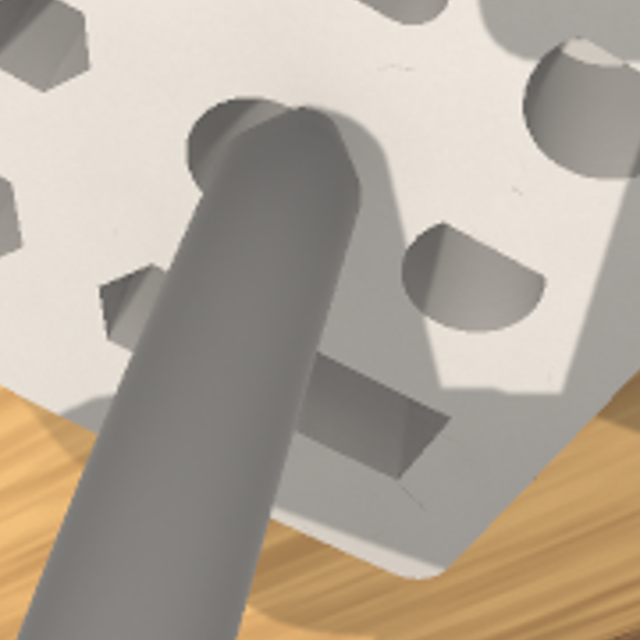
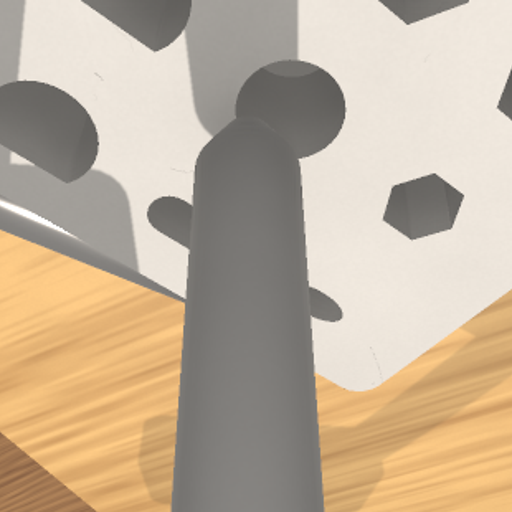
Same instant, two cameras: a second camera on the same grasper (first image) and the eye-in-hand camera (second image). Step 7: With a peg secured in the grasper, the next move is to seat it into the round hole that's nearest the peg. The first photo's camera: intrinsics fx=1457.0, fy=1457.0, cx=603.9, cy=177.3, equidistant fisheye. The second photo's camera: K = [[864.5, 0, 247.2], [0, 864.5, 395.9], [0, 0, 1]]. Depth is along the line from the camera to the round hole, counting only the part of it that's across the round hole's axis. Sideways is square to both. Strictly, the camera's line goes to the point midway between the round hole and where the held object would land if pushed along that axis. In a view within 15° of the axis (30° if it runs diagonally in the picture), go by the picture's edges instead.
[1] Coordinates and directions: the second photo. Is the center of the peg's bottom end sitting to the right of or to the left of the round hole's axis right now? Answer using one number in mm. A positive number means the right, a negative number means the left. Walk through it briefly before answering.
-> Tip at (247,138), round hole at (290,112)
Gap along the axis ≈ 1.7 mm
Pushed straight in, it lands at (248,133)
Its miss has a component of 41.0 px to the left
Scale that way ≈ 5.77 px/mm
Offset = 41.0 / 5.77 = 7.1 mm
=> -7.1
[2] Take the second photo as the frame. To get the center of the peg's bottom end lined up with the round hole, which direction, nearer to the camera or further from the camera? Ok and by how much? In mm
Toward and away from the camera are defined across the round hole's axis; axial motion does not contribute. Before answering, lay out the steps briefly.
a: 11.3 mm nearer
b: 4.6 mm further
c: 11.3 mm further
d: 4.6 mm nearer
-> The second photo: tip at (247,138), round hole at (290,112)
The first photo: tip at (306,137), round hole at (258,161)
Let g be the gap along the axis, d the offset away from the second photo's camera, and s the offset to the right in the second photo
s ≈ -7.1 mm
In the second photo it looks 4.5 mm out along the axis: 0.52 g + 0.85 d + 0.04 s = 4.5
In the first photo it looks -4.7 mm out along the axis: 0.59 g - 0.74 d + 0.33 s = -4.7
Solving: g = 1.7 mm, d = 4.6 mm
=> d
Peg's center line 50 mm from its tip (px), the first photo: (201,425)
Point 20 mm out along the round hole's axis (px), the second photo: (288,181)
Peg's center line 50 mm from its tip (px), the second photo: (247,343)
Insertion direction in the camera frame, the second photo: [0.05, -0.76, 0.65]
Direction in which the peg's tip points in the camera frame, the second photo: [0.00, -0.75, 0.66]
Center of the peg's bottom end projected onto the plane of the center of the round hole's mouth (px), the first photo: (308,130)
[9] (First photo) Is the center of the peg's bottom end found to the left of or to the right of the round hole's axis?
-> Right
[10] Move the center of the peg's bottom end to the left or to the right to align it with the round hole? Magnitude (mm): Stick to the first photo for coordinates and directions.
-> Left, 4.8 mm
